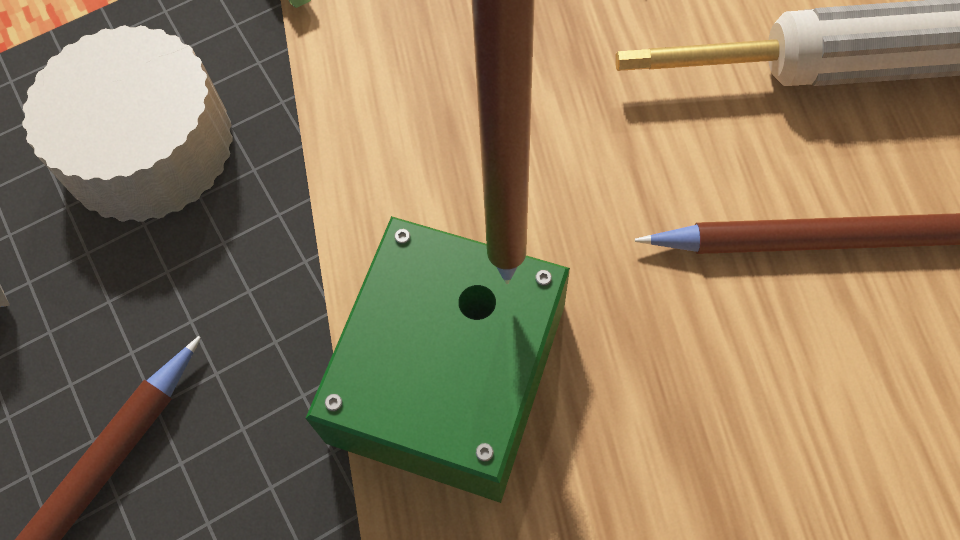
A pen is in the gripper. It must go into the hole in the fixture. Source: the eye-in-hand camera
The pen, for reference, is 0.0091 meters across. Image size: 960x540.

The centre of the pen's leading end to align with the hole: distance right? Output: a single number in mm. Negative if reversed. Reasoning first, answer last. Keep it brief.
Leading end at (507, 282), hole at (477, 302)
Gap along the axis ≈ 6.8 mm
Pushed straight in, it lands at (507, 293)
Its miss has a component of 30.6 px right
Scale that way ≈ 3.93 px/mm
Offset = 30.6 / 3.93 = 7.8 mm
=> -7.8
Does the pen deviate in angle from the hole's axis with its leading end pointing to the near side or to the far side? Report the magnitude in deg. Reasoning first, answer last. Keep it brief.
If it were straight, the pen would be seen about 23° from end-on
It's seen about 23° from end-on
Its top leans 23 - 23 = 0°
=> 0°
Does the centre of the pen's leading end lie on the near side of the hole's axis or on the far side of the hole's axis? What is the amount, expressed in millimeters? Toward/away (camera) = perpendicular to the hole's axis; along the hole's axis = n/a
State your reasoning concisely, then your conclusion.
Leading end at (507, 282), hole at (477, 302)
Gap along the axis ≈ 6.8 mm
Pushed straight in, it lands at (507, 293)
Its miss has a component of 7.6 px to the far side
Scale that way ≈ 3.64 px/mm
Offset = 7.6 / 3.64 = 2.1 mm
=> Far side, 2.1 mm
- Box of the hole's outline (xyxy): [458, 285, 496, 319]
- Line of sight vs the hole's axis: 22°
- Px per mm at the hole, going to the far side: 3.6
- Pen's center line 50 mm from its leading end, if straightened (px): (505, 181)
